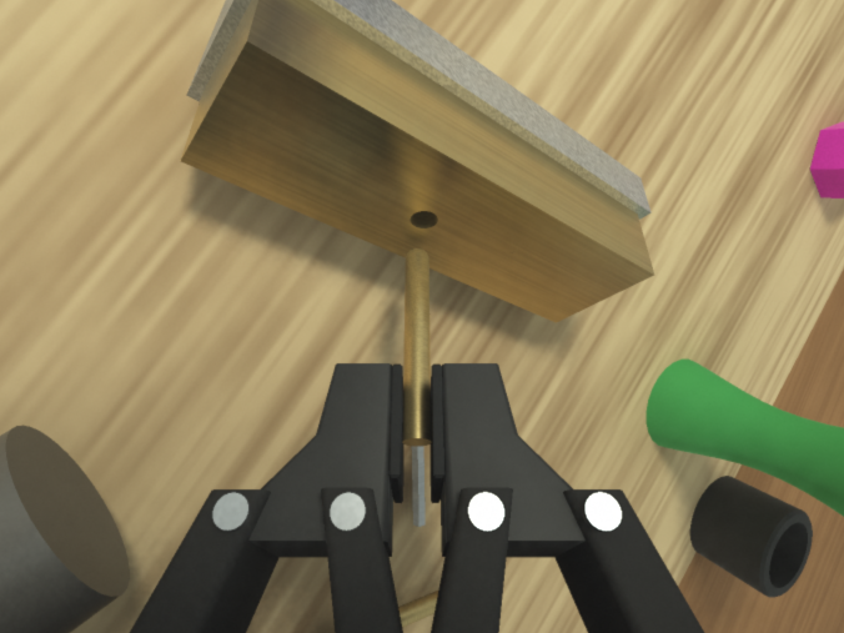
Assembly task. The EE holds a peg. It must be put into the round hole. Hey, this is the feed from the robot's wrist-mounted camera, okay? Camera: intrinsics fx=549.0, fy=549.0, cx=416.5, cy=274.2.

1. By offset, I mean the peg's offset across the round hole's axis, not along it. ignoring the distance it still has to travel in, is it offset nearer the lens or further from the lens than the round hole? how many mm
further from the lens, 8 mm

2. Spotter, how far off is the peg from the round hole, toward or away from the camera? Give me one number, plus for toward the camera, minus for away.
-8 mm

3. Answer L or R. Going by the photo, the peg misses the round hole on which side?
L

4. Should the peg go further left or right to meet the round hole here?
right

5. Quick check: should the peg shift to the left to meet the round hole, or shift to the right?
It should shift to the right.
